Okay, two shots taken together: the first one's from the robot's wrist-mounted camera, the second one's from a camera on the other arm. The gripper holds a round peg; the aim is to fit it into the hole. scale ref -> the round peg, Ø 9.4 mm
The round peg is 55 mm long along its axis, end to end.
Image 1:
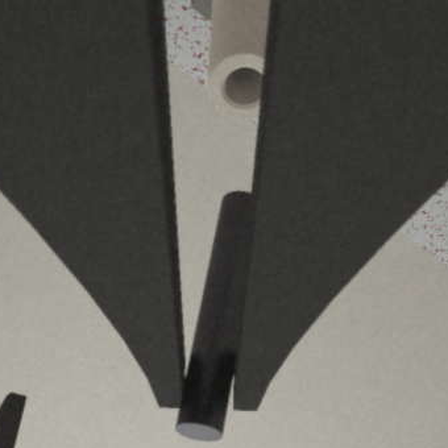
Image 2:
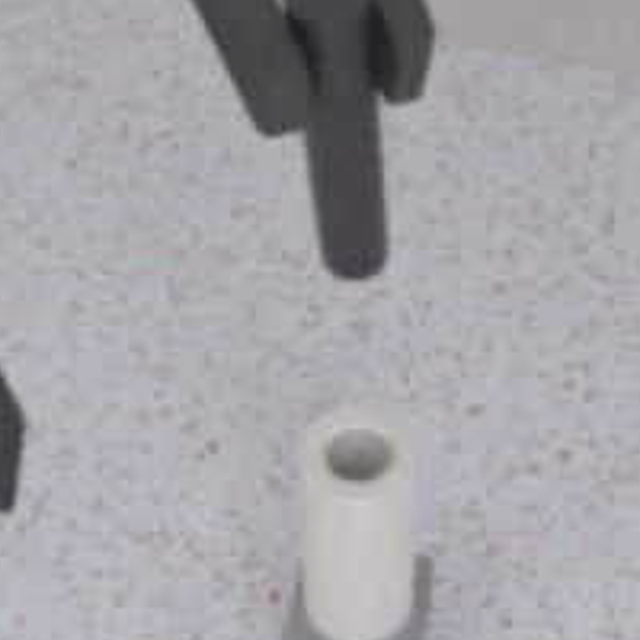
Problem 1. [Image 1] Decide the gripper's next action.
Swing the round peg's back end 8° to the right and 12° nearer to the camera, pivoting on its tip. Shift the round peg 1 mm further from the camera. Then guide it straight in.

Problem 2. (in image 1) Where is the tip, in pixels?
(242, 204)

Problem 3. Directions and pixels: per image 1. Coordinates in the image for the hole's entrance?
(245, 88)

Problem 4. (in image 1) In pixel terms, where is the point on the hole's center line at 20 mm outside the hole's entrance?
(244, 136)

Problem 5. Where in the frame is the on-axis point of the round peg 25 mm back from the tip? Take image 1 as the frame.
(223, 301)

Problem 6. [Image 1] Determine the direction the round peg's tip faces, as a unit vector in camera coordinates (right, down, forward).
[0.17, -0.90, 0.39]

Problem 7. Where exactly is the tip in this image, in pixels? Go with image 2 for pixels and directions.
(354, 250)

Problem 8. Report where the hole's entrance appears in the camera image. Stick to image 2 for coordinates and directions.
(358, 451)

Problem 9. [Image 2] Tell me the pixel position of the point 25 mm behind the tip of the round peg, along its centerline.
(343, 146)

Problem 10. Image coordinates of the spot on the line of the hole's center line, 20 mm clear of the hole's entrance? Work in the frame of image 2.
(358, 370)

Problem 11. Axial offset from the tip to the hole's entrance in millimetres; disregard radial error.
45 mm

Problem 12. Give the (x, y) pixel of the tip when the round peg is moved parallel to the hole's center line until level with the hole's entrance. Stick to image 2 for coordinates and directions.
(355, 449)

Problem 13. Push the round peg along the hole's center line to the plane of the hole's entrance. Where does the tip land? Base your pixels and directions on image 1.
(243, 86)
